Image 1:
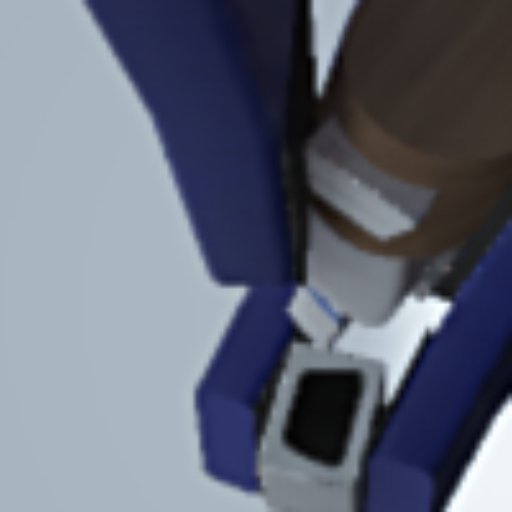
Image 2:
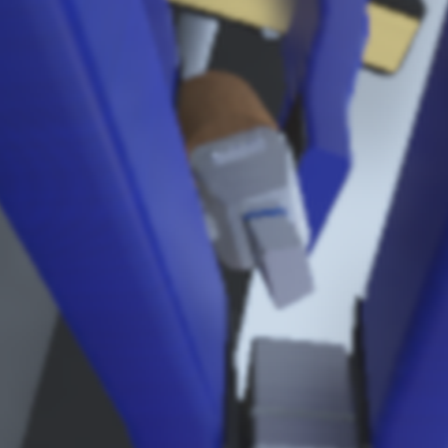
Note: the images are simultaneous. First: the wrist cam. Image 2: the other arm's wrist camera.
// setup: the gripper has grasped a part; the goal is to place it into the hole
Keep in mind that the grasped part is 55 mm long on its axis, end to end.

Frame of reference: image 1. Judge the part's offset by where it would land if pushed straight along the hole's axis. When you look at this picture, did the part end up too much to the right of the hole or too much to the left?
right
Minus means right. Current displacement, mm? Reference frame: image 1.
-2.6 mm
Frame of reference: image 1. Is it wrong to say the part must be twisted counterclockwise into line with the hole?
No
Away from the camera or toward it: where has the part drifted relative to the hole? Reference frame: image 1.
Away from it
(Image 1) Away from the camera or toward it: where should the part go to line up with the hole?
Toward it
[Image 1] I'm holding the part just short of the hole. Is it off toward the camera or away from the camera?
It's off away from the camera.
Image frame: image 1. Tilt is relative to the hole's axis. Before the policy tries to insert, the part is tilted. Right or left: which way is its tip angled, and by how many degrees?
Left, 14 degrees
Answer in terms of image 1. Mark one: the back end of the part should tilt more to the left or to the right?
left
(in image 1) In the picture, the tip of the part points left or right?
left
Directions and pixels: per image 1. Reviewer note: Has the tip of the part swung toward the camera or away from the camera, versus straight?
The tip has swung 5° away from the camera.
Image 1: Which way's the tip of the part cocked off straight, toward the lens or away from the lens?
Away
